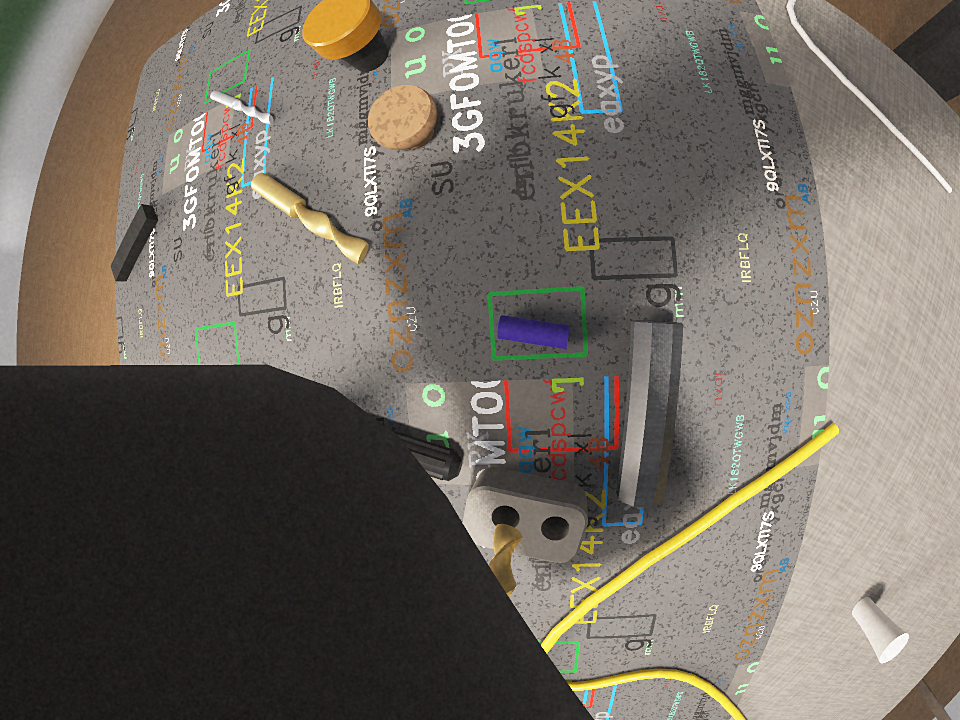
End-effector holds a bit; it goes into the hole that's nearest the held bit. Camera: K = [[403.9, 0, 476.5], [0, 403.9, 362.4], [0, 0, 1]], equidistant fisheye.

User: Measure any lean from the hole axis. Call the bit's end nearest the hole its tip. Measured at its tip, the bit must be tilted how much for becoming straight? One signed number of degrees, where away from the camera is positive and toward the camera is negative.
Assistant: +4°
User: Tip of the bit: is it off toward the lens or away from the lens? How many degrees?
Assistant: Toward the lens, 4°
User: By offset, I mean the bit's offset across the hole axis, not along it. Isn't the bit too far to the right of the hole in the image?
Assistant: Yes
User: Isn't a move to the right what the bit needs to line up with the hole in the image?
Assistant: No
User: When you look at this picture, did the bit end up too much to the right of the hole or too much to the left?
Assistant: right
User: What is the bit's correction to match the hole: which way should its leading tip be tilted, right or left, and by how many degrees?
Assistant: Right, 4 degrees
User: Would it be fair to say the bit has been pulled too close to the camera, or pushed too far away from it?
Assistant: pulled
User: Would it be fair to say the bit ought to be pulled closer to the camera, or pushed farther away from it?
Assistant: pushed
